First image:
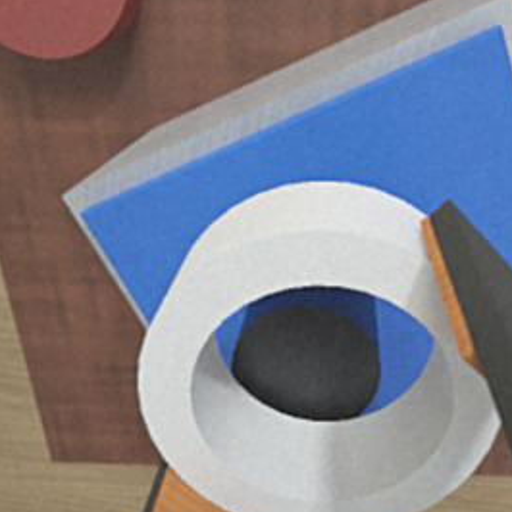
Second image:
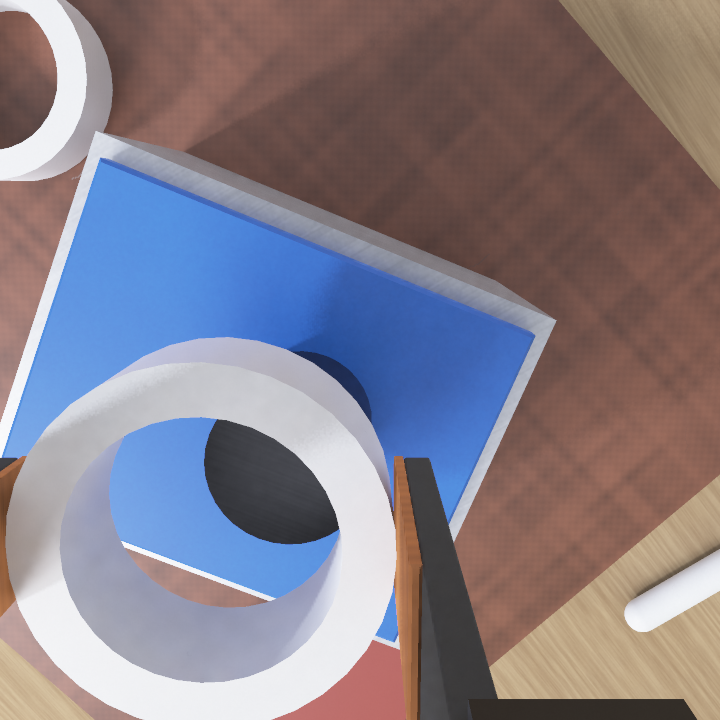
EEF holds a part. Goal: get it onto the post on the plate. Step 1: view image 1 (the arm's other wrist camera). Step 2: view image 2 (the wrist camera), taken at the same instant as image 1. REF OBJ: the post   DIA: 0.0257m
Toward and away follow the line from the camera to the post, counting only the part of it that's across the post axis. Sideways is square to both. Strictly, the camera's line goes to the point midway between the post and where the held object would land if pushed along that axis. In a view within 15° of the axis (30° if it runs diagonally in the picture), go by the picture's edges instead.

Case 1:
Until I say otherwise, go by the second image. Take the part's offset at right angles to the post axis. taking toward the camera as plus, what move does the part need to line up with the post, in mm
+7.0 mm
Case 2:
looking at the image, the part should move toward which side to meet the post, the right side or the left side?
the right side
